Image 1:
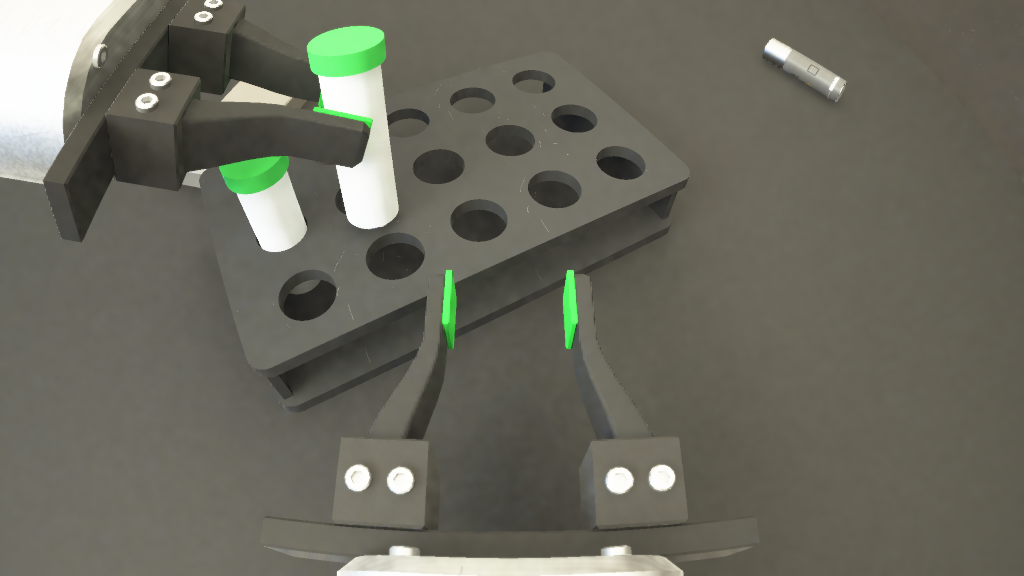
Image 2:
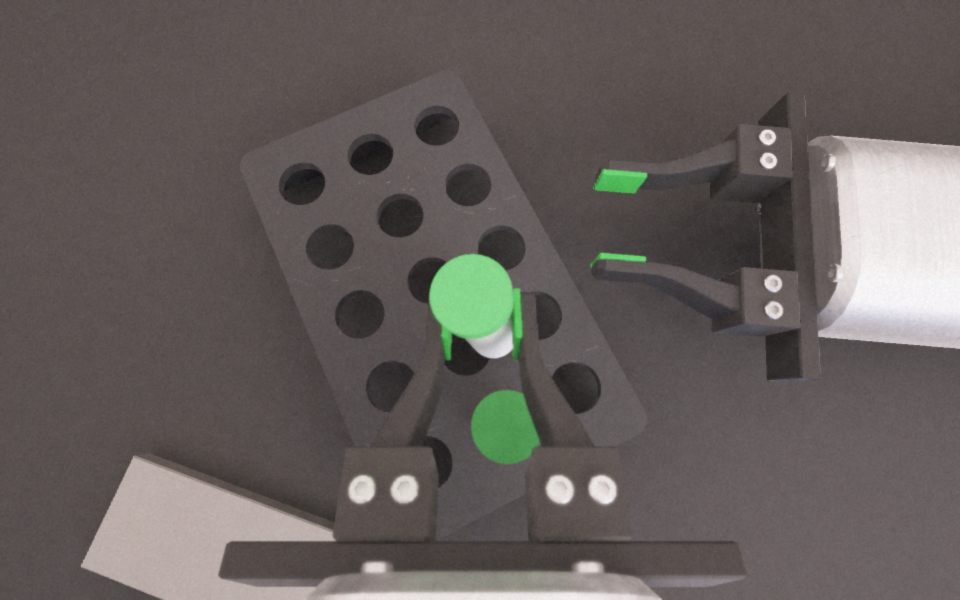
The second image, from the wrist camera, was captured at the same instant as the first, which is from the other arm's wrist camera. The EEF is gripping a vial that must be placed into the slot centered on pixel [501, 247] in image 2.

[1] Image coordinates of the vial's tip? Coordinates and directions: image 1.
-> (373, 213)

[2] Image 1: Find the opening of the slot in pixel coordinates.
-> (478, 219)

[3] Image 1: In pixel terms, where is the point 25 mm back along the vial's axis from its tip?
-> (360, 140)

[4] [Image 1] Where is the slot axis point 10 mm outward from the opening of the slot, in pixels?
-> (478, 195)

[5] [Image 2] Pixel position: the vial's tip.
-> (493, 335)

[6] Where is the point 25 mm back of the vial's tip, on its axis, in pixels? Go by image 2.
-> (485, 319)

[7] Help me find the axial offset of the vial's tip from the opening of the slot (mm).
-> 2

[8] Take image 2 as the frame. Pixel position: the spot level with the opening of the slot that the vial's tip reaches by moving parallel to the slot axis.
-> (493, 335)

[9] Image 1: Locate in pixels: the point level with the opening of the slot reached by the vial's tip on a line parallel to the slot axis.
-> (374, 217)

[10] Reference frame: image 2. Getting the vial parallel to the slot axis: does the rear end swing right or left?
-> Right

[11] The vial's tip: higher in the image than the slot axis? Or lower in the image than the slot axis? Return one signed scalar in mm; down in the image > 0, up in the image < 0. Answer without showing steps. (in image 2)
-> 30

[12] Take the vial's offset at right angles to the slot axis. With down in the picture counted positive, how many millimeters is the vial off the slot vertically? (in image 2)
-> 30 mm

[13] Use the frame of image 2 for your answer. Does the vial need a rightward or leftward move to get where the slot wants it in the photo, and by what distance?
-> Rightward, 3 mm

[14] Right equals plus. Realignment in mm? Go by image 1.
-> 30 mm

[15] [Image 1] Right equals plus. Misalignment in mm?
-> -30 mm
